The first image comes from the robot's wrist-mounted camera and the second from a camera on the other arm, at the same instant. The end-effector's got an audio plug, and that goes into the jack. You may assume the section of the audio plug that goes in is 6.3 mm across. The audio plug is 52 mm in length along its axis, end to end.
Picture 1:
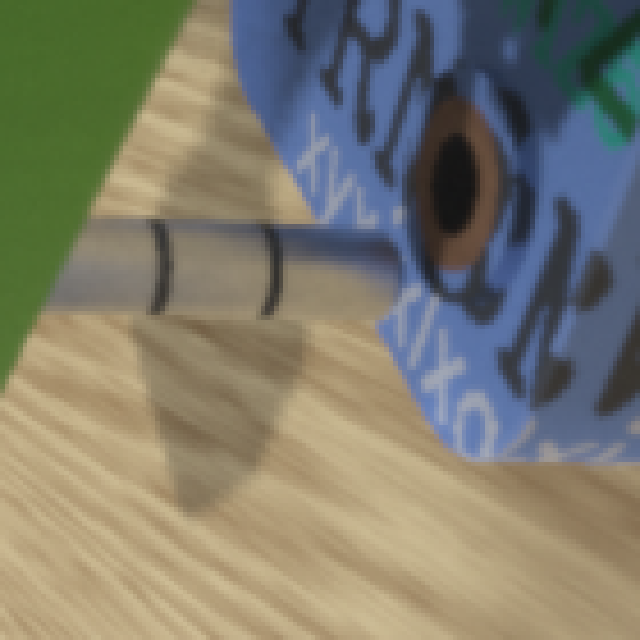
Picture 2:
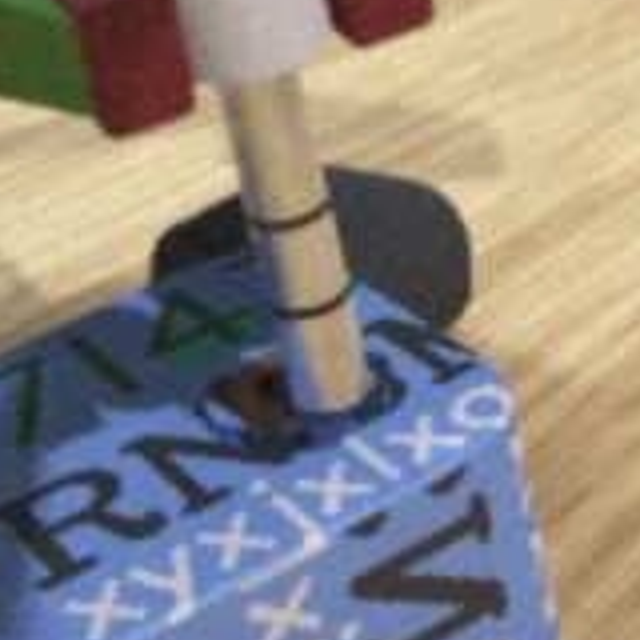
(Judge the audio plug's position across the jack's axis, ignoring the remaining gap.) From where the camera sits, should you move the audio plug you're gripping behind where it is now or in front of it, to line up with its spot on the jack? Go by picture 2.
Behind
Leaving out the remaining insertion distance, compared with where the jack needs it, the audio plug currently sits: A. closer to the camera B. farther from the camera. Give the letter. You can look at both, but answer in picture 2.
A
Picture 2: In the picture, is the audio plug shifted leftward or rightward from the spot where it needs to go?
It's shifted rightward.
